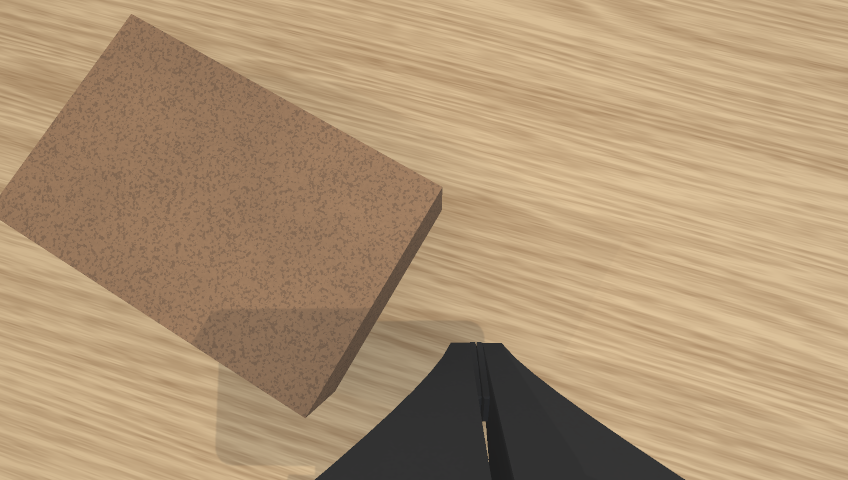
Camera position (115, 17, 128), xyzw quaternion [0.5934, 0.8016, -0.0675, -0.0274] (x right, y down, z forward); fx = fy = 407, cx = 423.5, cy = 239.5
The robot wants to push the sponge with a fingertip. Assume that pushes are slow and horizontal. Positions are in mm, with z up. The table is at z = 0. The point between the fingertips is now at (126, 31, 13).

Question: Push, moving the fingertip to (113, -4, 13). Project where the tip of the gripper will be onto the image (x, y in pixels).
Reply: (369, 266)

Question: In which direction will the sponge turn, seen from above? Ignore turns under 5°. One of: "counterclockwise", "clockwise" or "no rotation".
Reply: no rotation
